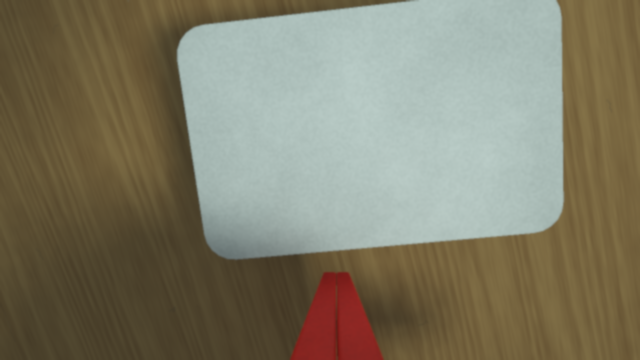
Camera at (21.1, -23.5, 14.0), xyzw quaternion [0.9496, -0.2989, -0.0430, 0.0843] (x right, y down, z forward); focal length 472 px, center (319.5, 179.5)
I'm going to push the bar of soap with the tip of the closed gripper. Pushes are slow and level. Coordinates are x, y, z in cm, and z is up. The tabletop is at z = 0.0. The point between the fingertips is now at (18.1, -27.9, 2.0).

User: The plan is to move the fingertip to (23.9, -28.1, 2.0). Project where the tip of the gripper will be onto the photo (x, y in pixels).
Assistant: (529, 180)

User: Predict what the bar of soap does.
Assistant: It slides, and turns counterclockwise by about 15° (seen from above).
